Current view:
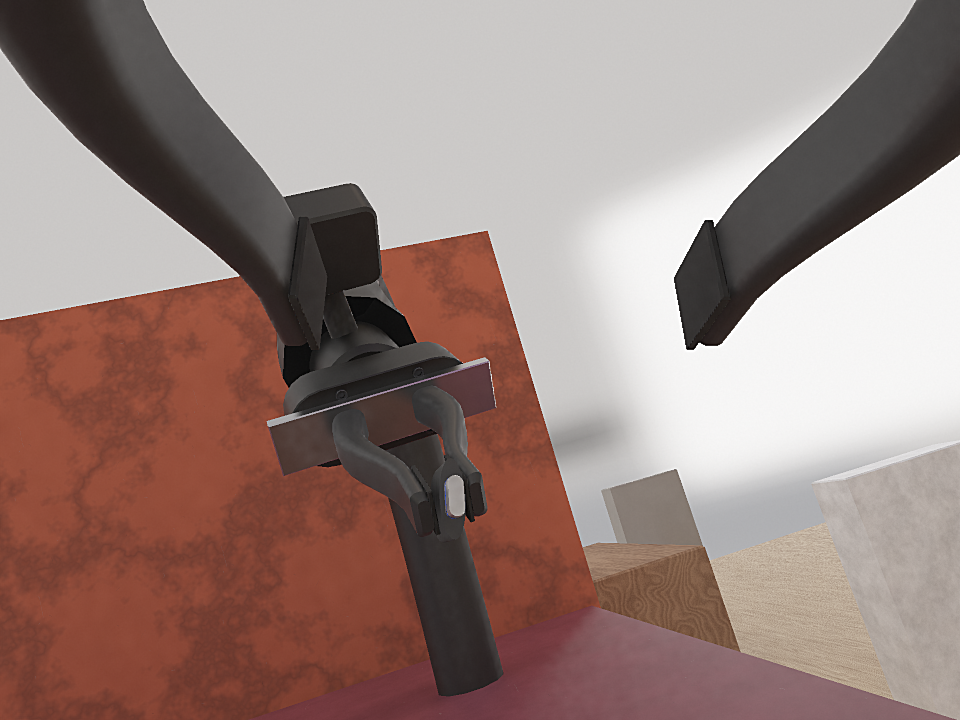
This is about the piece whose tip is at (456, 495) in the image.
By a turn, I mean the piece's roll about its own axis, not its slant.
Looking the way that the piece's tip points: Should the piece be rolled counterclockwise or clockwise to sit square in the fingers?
Clockwise
